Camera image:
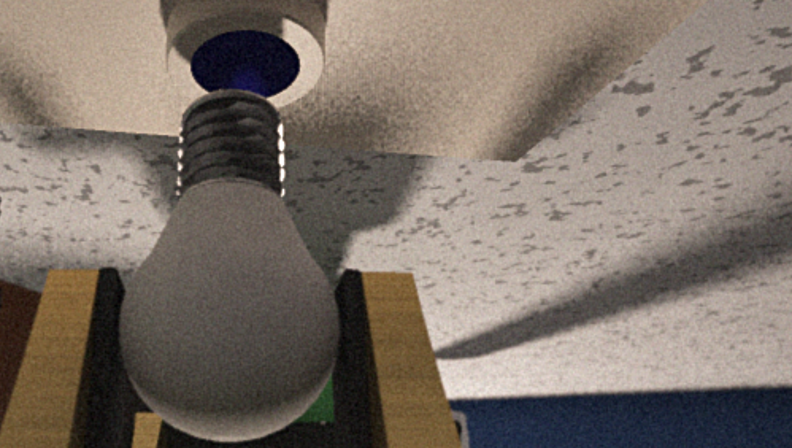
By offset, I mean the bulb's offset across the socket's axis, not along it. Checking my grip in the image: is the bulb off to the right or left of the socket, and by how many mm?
Left, 2.1 mm
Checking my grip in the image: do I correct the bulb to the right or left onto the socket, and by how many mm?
Right, 2.1 mm
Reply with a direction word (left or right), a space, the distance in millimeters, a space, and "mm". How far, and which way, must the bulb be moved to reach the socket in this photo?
right 2.1 mm
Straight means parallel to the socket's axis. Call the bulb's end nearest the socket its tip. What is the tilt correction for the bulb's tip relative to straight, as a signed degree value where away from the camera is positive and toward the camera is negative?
-7°
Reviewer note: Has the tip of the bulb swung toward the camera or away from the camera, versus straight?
The tip has swung 7° away from the camera.
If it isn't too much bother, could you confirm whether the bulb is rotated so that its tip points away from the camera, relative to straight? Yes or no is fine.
Yes
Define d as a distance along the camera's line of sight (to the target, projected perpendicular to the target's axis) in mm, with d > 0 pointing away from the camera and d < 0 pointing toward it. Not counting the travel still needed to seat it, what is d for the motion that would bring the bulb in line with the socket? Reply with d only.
-3.5
